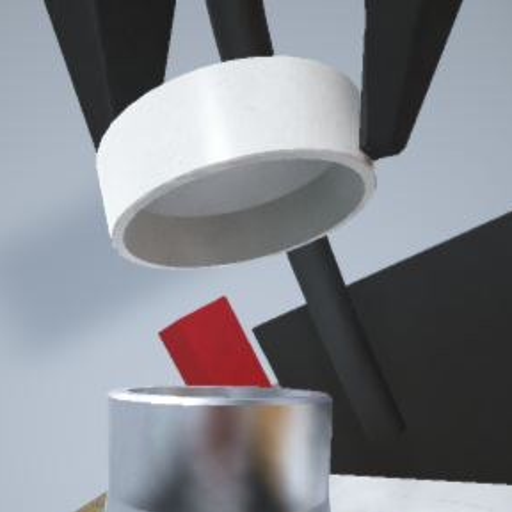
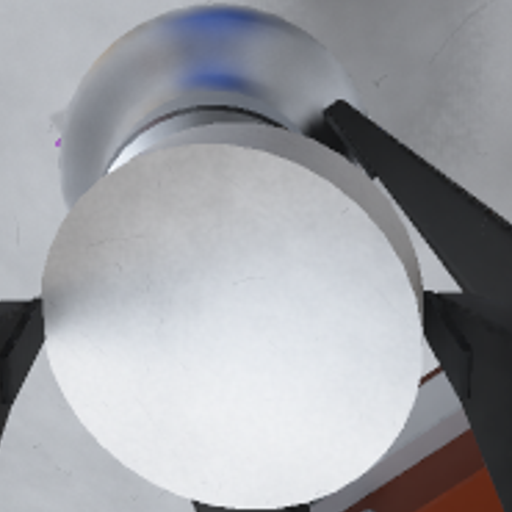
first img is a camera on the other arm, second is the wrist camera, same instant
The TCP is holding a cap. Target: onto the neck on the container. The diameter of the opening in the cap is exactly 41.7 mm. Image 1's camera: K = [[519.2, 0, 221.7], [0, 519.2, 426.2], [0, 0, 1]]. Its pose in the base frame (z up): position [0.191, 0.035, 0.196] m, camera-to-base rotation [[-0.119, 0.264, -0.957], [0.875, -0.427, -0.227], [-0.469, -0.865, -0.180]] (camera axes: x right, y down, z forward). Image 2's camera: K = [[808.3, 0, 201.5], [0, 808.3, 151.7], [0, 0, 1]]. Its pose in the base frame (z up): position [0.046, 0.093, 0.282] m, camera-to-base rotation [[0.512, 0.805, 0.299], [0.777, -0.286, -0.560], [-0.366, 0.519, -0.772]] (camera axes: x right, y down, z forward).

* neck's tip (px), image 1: [220, 391]
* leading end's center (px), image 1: [243, 224]
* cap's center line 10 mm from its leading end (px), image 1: [232, 167]
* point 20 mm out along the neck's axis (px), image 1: [222, 280]
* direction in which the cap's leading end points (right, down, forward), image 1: [0.19, 0.98, 0.00]
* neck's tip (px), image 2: [213, 227]
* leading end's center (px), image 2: [243, 293]
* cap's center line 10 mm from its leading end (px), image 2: [224, 325]
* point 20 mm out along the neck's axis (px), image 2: [211, 269]
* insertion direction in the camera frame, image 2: [0.03, -0.20, 0.98]
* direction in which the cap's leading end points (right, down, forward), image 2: [0.27, -0.22, 0.94]
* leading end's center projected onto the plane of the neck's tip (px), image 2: [239, 227]
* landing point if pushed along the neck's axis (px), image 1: [239, 392]

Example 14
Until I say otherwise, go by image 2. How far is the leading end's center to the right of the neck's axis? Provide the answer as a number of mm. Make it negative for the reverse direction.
4

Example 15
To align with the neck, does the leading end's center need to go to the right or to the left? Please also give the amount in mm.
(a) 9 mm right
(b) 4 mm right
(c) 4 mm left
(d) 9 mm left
c

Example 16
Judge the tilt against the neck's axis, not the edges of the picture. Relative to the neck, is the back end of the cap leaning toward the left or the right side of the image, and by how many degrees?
Toward the left side, 14 degrees

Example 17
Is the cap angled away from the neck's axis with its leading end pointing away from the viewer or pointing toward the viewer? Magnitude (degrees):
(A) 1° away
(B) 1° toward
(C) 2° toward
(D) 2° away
C
